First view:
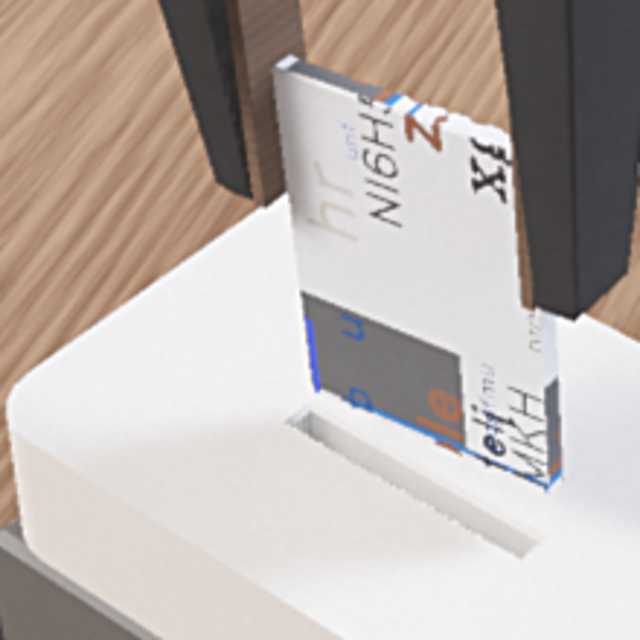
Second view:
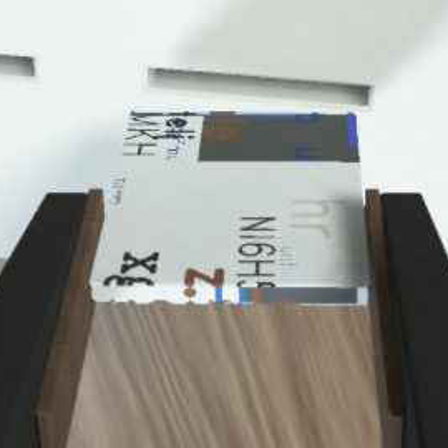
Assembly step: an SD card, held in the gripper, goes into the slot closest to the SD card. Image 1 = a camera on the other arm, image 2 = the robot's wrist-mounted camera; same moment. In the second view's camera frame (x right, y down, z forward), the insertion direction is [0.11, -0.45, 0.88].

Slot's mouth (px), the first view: (412, 478)
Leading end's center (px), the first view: (434, 436)
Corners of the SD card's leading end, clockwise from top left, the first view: (312, 393), (327, 380), (563, 481), (548, 496)
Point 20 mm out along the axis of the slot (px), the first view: (414, 293)
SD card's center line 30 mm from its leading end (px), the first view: (408, 127)
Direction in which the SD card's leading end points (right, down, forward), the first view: [0.05, 0.79, 0.62]
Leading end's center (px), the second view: (243, 119)
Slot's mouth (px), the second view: (257, 88)
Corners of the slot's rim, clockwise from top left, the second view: (147, 69), (369, 88), (368, 108), (147, 89)
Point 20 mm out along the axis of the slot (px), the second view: (231, 181)
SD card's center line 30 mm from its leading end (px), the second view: (230, 281)
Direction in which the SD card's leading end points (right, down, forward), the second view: [0.01, -0.46, 0.89]
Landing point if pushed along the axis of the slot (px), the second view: (248, 101)
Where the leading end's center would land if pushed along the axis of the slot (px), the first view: (434, 472)
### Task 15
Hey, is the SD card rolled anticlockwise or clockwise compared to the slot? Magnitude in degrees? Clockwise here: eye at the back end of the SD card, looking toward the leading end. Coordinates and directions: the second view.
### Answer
Anticlockwise, 2 deg
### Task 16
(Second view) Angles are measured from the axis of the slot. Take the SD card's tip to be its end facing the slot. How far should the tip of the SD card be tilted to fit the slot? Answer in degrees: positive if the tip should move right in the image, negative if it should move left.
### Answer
+5°
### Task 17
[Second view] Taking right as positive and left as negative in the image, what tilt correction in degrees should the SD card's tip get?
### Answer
5°
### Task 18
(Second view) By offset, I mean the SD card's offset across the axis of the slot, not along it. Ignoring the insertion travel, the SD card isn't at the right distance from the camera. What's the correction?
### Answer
Bring it closer to the camera.
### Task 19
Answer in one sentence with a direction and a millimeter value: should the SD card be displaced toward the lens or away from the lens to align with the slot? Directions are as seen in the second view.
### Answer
It should be displaced 1.8 mm toward the lens.
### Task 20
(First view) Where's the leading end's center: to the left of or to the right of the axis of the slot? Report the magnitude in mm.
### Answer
Right, 1.7 mm
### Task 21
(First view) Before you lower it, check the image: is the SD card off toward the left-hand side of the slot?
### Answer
No
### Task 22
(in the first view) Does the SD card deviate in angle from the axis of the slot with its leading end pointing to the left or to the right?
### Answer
Right
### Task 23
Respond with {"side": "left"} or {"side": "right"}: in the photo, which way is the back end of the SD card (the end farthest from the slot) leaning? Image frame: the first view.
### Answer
{"side": "left"}
